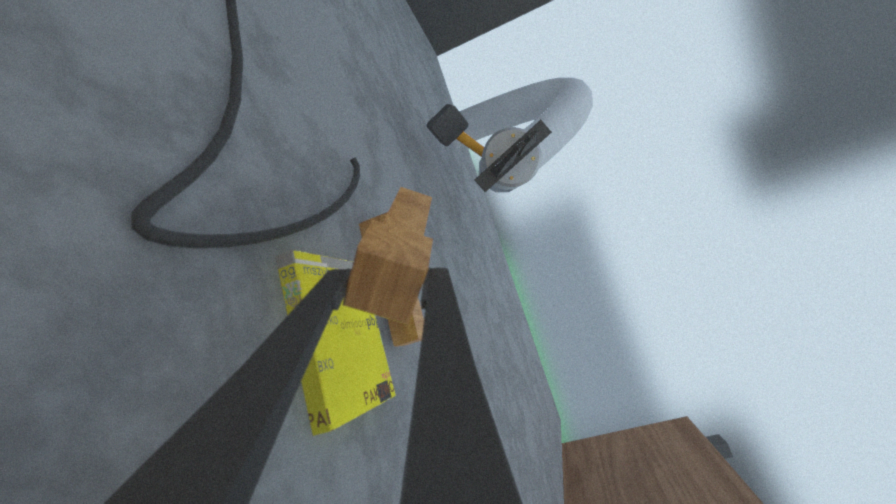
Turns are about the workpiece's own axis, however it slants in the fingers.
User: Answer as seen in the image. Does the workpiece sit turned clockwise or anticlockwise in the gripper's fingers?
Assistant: clockwise
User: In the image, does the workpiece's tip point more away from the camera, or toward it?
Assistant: away
